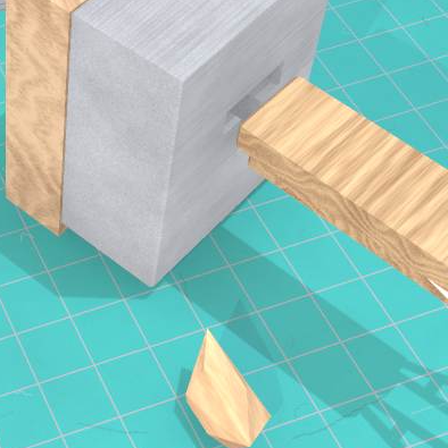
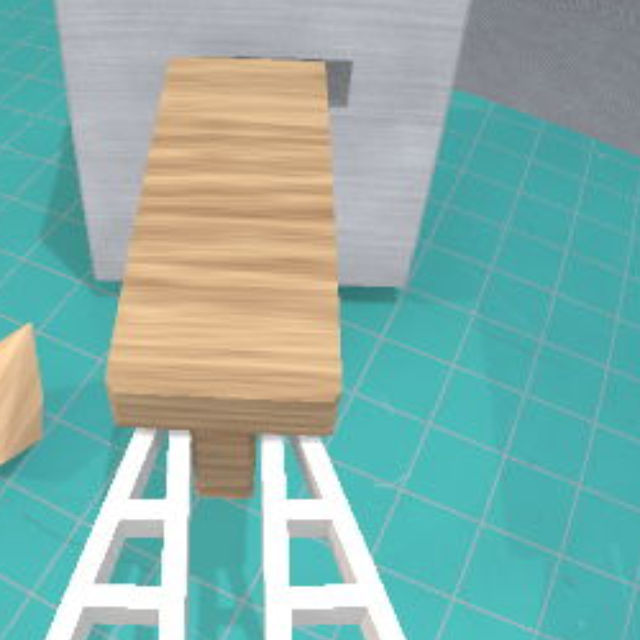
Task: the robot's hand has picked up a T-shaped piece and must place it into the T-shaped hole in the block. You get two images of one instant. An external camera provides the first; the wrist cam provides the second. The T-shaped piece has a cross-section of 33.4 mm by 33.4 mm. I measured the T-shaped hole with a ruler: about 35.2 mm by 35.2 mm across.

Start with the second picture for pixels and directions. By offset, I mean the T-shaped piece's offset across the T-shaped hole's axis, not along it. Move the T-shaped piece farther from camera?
Yes

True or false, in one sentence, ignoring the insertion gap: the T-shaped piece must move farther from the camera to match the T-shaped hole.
True, it must move farther from the camera.

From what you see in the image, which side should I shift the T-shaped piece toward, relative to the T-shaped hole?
The right

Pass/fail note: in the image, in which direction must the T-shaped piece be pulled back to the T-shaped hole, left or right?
Right

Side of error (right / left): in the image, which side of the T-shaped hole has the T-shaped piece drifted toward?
Left

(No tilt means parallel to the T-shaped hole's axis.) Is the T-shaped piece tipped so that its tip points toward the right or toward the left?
Its tip points toward the right.
